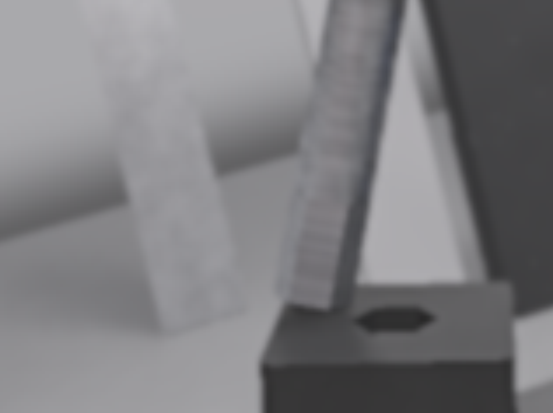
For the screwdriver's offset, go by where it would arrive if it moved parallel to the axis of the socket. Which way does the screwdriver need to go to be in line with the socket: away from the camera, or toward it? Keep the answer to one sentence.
It needs to go toward the camera.

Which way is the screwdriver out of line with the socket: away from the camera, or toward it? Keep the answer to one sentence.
It is out of line away from the camera.

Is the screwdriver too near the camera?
No

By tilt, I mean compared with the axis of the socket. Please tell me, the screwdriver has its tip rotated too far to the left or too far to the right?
Too far to the left.

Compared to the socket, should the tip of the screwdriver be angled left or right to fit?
Right.

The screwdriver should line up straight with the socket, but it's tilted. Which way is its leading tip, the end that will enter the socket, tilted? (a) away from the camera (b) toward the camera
b

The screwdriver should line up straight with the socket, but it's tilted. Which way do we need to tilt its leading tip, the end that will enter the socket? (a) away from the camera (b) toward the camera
a

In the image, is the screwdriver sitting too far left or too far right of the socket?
Left

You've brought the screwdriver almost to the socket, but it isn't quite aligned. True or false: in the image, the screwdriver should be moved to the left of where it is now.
False

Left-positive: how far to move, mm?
-7.6 mm
